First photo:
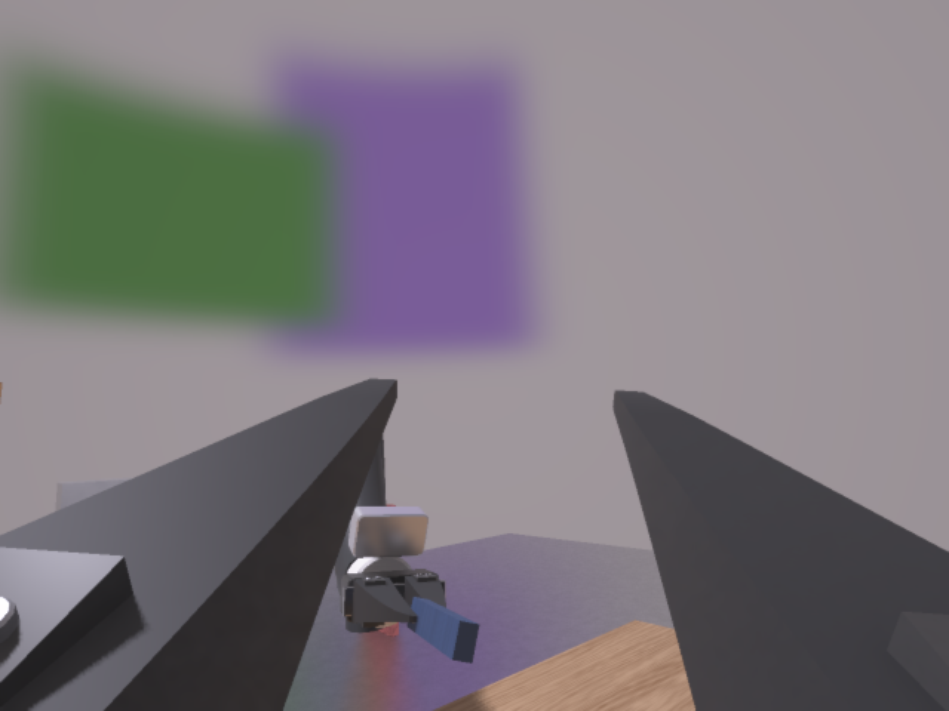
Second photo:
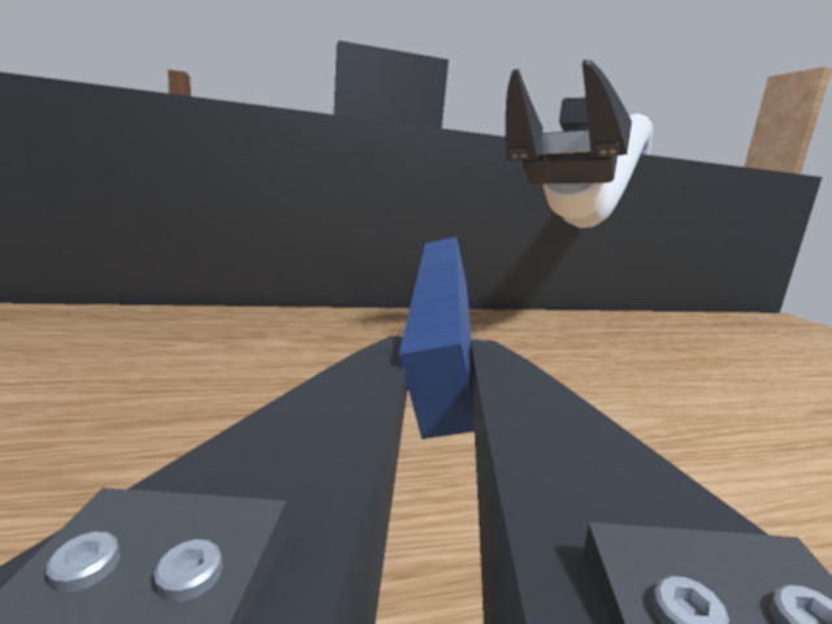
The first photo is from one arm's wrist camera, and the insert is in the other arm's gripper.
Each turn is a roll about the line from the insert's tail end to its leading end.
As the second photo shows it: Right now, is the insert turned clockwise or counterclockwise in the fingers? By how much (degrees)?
14° counterclockwise
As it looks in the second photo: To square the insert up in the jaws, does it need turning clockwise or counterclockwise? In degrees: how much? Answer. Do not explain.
14° clockwise
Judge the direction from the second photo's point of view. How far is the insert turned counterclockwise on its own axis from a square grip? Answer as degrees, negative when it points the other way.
14
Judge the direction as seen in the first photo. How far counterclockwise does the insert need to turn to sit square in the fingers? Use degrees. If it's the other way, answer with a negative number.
14
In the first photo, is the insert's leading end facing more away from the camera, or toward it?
toward
